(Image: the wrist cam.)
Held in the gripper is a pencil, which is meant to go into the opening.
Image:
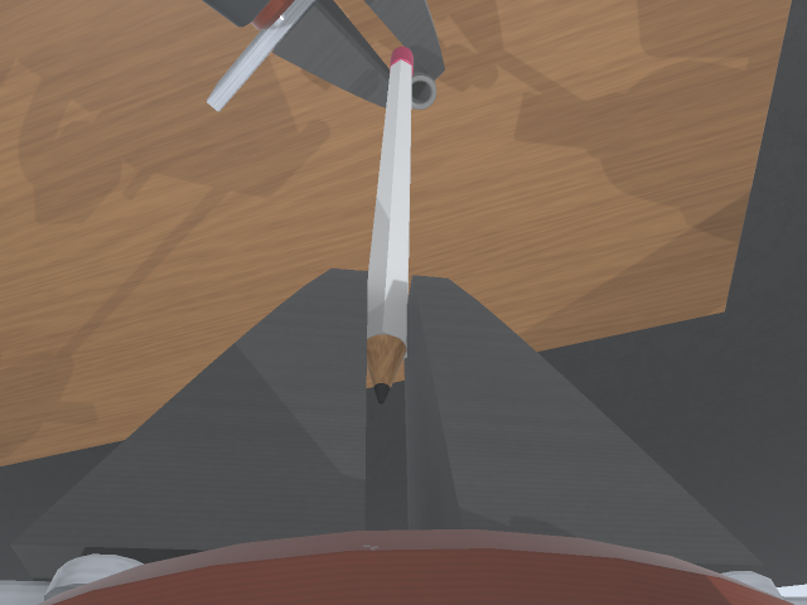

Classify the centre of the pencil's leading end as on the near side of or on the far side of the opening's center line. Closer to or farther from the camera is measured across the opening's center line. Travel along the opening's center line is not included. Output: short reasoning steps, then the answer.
Leading end at [402, 57], opening at [419, 93]
Gap along the axis ≈ 8.7 mm
Pushed straight in, it lands at [401, 50]
Its miss has a component of 45.4 px to the near side
Scale that way ≈ 2.71 px/mm
Offset = 45.4 / 2.71 = 16.8 mm
So: near side

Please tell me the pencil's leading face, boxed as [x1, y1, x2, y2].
[393, 48, 410, 66]

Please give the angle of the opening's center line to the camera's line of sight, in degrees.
21 deg

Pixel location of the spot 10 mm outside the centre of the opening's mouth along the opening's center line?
[421, 103]

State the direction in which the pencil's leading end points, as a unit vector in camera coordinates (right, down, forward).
[0.02, -0.70, 0.72]

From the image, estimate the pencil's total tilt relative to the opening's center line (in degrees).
2 deg

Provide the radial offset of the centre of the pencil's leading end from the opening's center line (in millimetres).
17.6 mm
